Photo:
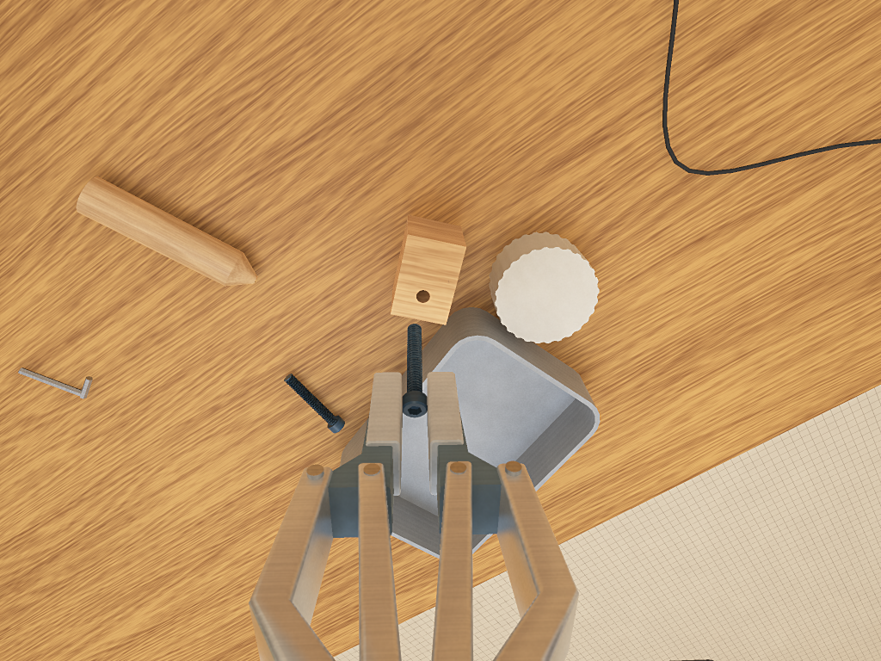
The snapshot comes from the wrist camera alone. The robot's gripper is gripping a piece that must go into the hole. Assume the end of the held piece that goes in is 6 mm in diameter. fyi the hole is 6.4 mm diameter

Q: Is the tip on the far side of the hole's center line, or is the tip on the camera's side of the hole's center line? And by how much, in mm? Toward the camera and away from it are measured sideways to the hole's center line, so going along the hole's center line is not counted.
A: 0.7 mm to the far side
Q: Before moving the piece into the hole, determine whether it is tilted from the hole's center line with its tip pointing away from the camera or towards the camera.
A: towards
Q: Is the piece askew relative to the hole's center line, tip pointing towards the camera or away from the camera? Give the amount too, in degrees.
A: 16.9 deg towards
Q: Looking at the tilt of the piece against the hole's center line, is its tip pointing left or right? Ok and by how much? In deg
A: 0.5 deg right
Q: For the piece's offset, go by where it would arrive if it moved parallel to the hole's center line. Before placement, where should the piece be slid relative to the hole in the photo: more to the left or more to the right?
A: It should be slid more to the right.
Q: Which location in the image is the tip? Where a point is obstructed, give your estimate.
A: (414, 328)
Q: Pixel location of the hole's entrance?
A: (423, 296)
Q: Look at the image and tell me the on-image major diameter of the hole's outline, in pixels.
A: 14
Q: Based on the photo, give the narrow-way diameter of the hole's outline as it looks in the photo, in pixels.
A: 13
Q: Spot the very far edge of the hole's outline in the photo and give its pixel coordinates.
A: (423, 302)
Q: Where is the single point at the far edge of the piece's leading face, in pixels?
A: (414, 333)
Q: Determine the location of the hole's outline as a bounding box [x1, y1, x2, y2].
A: [416, 290, 430, 302]
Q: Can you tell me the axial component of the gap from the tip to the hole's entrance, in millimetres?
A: 31.7
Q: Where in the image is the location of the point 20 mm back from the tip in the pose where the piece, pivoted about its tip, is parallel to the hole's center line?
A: (414, 351)
